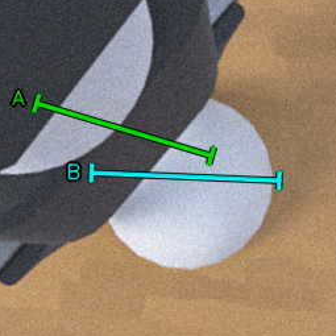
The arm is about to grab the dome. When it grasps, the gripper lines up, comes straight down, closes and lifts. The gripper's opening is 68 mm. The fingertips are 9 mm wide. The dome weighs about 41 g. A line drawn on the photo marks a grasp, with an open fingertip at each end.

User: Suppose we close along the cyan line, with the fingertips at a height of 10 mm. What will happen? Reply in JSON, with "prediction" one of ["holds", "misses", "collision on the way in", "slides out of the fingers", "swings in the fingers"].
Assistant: {"prediction": "holds"}
